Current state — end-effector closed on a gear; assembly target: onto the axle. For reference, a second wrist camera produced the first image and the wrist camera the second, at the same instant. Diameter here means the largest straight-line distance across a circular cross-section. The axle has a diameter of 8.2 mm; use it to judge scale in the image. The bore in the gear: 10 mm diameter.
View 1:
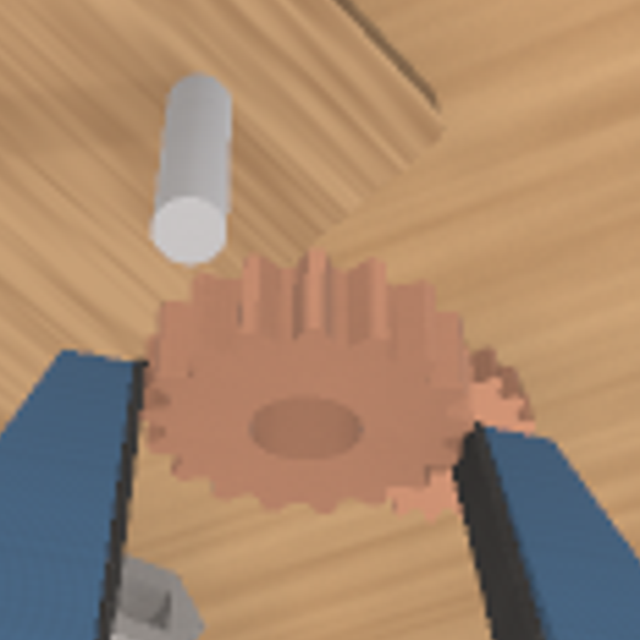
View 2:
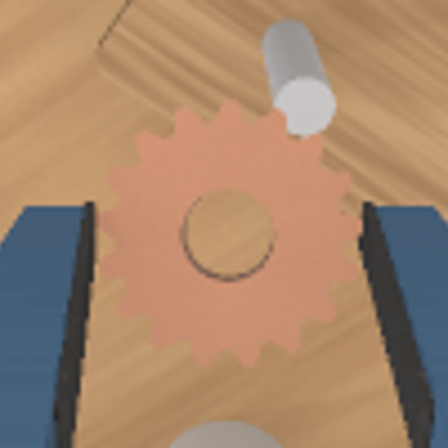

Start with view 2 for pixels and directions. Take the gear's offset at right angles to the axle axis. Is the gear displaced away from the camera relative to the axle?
Yes
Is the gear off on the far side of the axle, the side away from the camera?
Yes
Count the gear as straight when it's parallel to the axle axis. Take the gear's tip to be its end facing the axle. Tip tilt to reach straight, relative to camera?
20° toward the camera.
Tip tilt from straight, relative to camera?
20° away from the camera.
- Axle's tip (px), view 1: [189, 231]
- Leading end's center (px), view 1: [306, 355]
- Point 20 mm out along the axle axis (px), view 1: [181, 327]
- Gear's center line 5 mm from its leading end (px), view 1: [306, 400]
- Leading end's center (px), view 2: [229, 231]
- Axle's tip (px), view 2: [305, 107]
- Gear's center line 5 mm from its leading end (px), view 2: [228, 234]
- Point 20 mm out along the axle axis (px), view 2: [318, 156]
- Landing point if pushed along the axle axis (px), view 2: [223, 146]
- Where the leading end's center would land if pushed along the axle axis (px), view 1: [299, 204]
